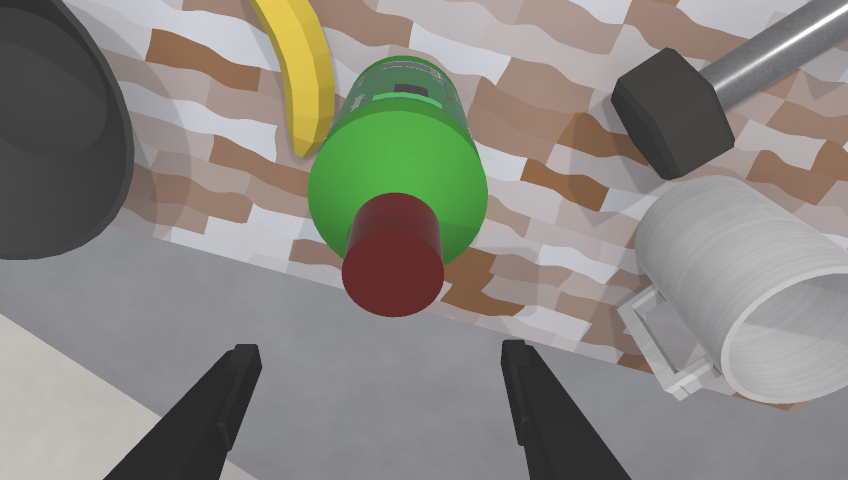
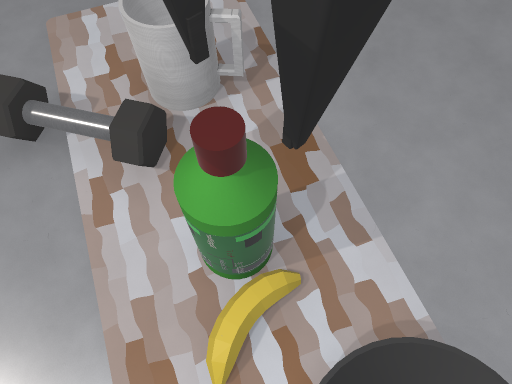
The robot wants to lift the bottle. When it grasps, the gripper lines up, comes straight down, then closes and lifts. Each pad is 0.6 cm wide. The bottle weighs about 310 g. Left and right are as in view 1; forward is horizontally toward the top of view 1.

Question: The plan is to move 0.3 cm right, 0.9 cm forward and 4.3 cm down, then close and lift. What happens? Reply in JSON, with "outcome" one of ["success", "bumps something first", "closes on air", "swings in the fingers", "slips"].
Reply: {"outcome": "success"}
